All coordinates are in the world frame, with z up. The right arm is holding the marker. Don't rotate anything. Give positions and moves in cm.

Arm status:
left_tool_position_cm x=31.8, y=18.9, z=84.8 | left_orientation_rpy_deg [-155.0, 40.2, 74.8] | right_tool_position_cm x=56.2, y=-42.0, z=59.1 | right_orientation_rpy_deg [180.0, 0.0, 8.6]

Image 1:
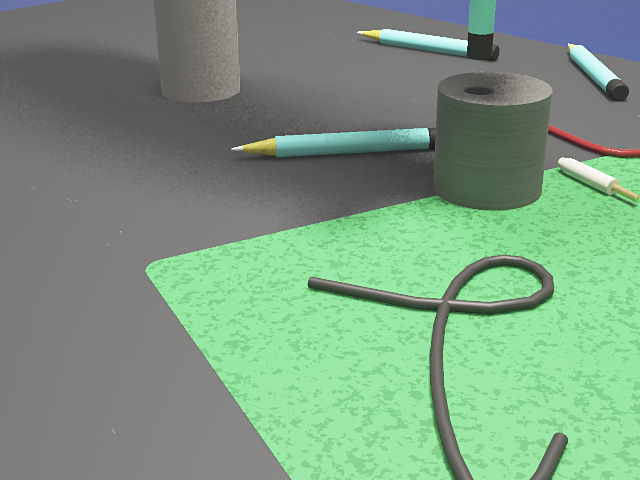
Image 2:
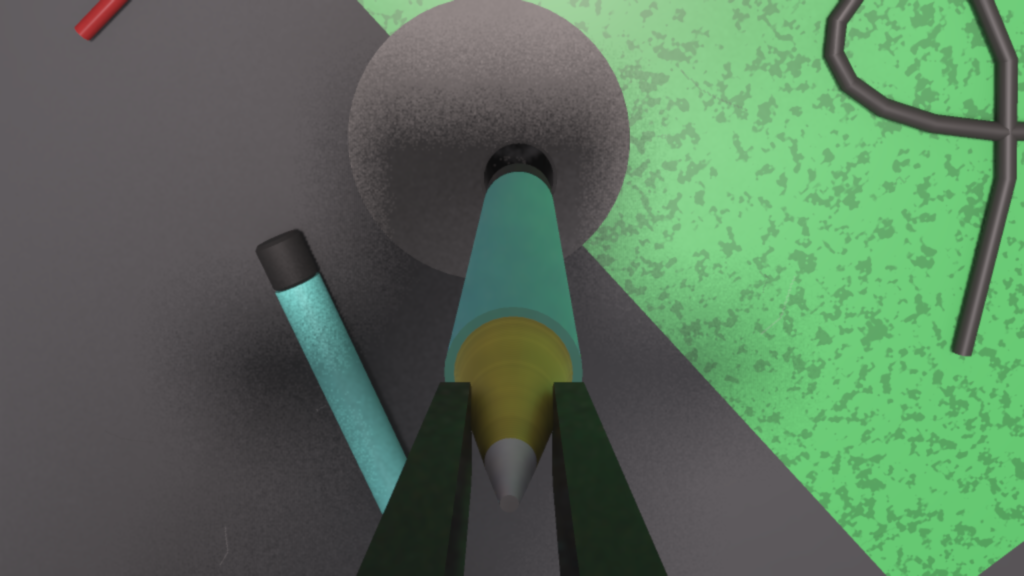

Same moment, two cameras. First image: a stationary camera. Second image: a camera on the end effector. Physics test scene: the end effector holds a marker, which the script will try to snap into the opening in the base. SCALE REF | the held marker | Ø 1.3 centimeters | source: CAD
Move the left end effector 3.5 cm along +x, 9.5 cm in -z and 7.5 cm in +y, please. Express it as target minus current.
x=3.5, y=7.5, z=-9.5
